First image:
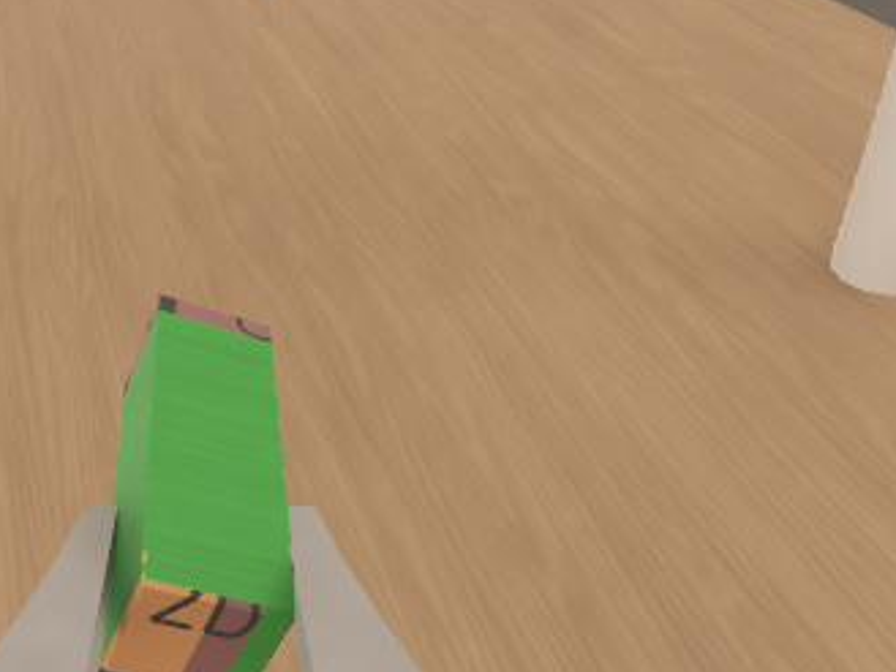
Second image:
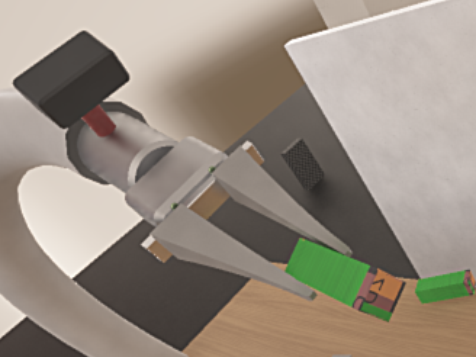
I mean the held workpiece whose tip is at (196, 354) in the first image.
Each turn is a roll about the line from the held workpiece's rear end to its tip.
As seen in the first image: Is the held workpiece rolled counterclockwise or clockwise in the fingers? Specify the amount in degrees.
Clockwise, 19°
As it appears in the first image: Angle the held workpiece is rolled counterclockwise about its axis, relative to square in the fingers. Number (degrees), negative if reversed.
-19
